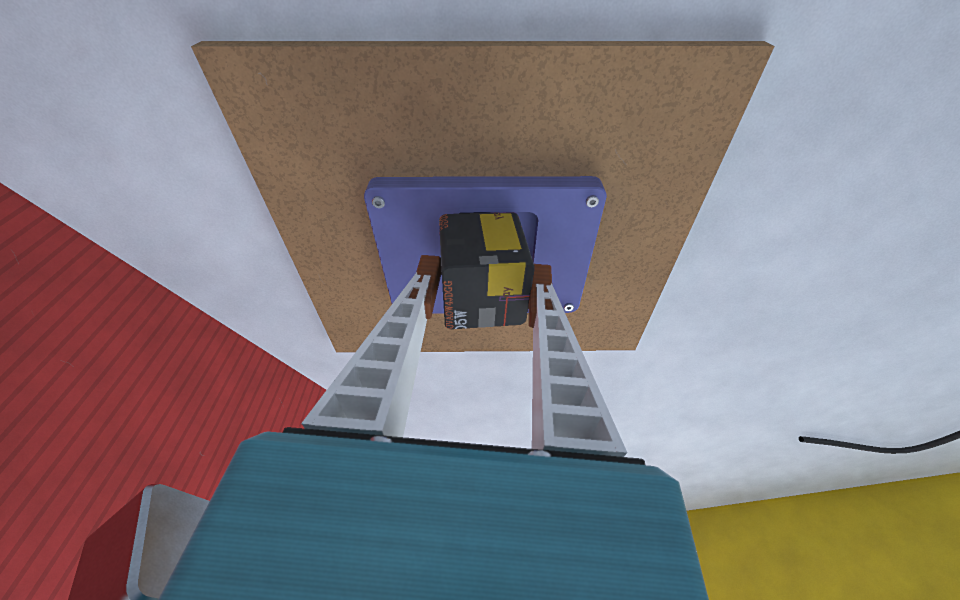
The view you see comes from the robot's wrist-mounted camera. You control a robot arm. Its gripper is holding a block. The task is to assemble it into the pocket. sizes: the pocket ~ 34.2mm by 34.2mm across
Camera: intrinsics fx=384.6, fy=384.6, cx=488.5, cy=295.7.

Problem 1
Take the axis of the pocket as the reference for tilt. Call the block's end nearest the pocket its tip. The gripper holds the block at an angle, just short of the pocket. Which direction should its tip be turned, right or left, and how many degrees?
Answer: Right, 6 degrees
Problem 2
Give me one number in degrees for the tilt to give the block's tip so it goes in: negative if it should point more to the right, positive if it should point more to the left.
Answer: -6°
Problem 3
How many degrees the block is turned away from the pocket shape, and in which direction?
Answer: 2° clockwise
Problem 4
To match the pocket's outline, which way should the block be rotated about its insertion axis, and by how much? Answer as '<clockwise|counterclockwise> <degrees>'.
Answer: counterclockwise 2
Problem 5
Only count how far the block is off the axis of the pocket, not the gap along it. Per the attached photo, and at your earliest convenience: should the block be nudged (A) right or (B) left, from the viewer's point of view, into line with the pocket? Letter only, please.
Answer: A
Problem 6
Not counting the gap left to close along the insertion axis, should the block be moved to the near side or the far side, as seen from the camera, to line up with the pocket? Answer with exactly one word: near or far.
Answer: far
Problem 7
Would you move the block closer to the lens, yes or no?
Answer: No
